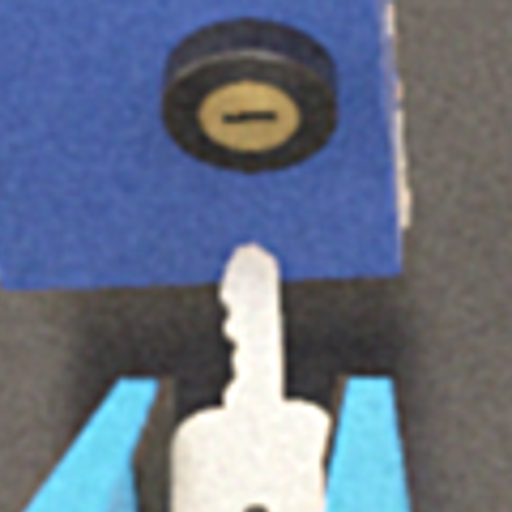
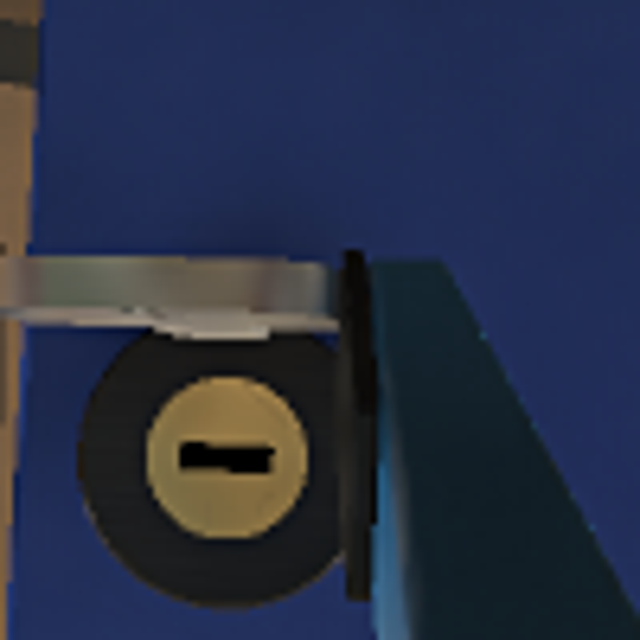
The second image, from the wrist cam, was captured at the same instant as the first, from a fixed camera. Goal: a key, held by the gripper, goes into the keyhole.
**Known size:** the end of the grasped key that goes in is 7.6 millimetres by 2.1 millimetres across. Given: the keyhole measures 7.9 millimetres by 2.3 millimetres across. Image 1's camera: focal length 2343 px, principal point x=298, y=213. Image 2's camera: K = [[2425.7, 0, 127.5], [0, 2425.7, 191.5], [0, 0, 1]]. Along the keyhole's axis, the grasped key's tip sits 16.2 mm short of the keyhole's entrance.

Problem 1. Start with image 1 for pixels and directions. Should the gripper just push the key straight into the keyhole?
No. Swing the key's back end 3 deg left, pivoting on its tip. Shift the key 0.0006 m left and 0.0104 m to the near side. Then slide it straight in.
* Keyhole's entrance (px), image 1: x=249, y=116
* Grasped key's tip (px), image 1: x=248, y=251
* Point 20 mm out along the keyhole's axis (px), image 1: x=244, y=224
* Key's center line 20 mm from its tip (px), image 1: x=251, y=364
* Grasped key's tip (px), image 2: x=231, y=326
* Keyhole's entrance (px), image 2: x=226, y=458
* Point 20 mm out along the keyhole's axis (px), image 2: x=213, y=459
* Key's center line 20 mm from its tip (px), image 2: x=201, y=311
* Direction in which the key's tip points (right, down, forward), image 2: [0.15, 0.11, 0.98]
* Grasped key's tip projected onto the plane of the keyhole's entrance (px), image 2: x=241, y=335
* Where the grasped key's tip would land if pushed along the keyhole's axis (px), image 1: x=251, y=165
